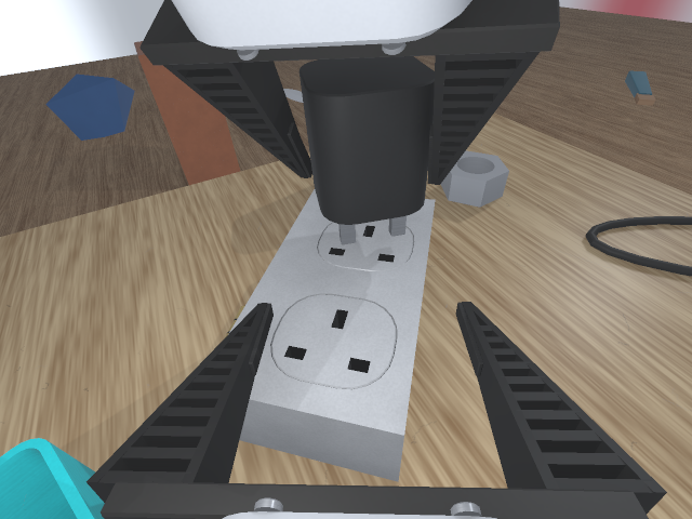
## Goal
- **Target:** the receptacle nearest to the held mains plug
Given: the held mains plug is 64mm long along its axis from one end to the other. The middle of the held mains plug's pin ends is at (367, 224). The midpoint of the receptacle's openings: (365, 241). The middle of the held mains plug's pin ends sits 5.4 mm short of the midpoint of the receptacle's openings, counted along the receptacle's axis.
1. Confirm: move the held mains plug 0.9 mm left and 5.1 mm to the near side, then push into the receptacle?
No. Twist the held mains plug 26° clockwise, as seen from its tail end. Then make that move, and push it straight in.
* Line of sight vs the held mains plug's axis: 53°
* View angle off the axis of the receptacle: 51°
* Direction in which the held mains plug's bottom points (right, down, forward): [0.06, 0.74, 0.67]
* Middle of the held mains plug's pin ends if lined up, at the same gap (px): (365, 231)
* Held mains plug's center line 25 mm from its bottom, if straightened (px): (366, 175)
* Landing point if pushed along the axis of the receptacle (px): (367, 234)
